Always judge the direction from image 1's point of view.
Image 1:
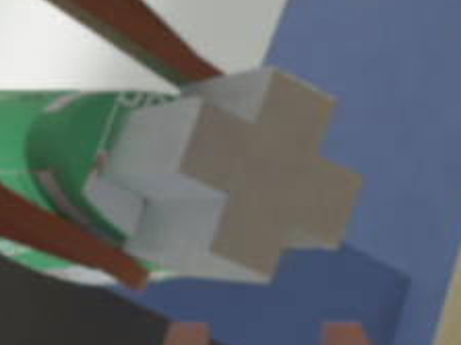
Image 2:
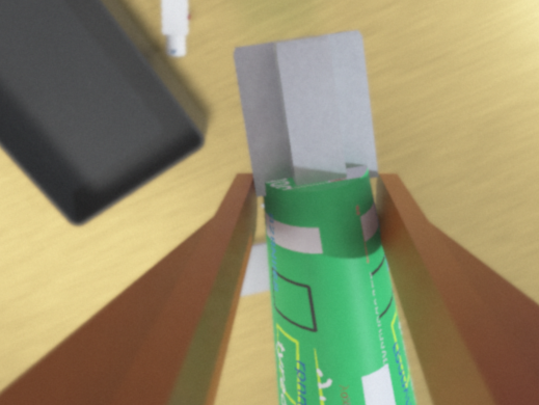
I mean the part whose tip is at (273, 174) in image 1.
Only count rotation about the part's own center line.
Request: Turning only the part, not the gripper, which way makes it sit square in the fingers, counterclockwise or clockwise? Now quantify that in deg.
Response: Clockwise, 7°
